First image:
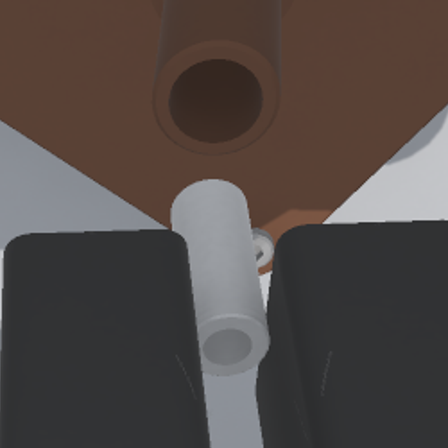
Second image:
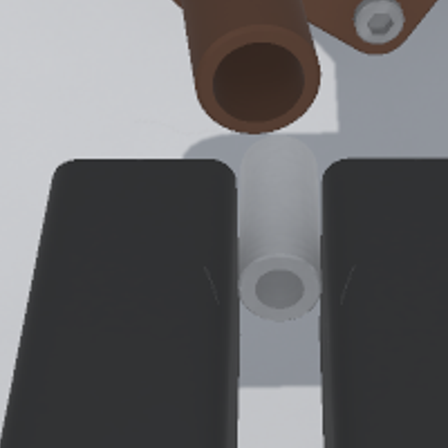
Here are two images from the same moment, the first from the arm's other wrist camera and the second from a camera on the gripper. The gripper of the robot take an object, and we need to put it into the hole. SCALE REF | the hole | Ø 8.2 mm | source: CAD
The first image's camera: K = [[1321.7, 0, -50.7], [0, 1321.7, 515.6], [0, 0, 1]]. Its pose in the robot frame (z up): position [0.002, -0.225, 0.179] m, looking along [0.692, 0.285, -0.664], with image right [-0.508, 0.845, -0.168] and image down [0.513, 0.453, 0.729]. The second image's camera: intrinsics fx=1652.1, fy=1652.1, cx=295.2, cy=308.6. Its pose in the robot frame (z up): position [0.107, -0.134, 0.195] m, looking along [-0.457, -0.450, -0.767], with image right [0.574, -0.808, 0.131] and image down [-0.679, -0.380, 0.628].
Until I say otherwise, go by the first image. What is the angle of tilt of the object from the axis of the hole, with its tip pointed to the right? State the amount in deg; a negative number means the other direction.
-7

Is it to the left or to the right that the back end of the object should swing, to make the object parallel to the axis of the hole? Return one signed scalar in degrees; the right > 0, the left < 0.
-7

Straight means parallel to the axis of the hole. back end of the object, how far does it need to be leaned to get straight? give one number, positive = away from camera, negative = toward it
-2°

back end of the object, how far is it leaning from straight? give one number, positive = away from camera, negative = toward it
+2°

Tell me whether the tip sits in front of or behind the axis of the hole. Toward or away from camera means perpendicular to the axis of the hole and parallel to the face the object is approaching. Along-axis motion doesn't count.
Behind

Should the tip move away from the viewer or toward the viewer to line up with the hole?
Toward
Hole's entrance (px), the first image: (215, 102)
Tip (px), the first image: (208, 211)
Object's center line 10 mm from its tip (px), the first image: (219, 290)
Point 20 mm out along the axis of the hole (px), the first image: (206, 235)
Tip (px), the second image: (279, 168)
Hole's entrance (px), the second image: (258, 83)
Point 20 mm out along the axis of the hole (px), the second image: (287, 215)
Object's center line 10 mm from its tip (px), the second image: (279, 238)
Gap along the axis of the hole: 15.0 mm
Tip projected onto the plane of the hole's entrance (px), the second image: (257, 71)
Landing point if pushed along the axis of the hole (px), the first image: (215, 113)
